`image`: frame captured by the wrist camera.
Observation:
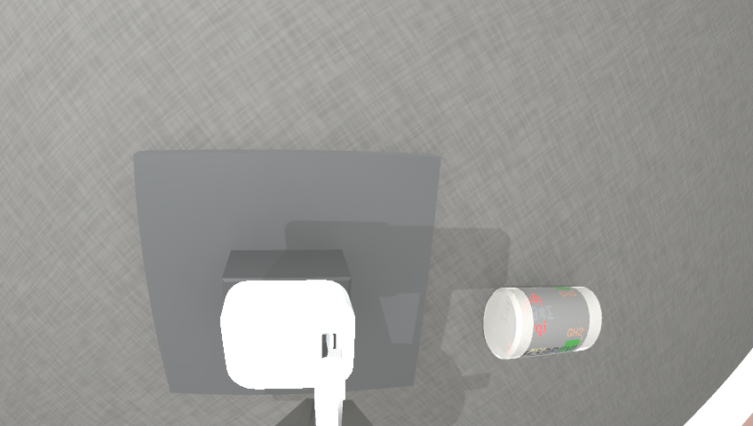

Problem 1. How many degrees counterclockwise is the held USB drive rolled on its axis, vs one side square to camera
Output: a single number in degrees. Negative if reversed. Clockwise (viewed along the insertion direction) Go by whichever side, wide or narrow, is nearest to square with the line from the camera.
7

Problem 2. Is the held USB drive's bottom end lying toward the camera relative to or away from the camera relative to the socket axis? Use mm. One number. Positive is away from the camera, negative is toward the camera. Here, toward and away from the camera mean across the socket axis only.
4

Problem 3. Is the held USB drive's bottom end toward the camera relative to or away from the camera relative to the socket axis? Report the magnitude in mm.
away, 4 mm

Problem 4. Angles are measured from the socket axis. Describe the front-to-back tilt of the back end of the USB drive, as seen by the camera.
Leaning toward the camera

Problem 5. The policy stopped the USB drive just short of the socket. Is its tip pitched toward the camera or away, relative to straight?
Its tip is pitched away from the camera.
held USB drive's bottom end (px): [335, 363]
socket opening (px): [328, 348]
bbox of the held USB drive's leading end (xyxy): [328, 348, 342, 378]
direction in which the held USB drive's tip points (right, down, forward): [-0.03, -0.14, 0.99]
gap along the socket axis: 5 mm
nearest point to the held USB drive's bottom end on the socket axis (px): [330, 356]
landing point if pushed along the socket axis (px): [333, 355]
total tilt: 13°
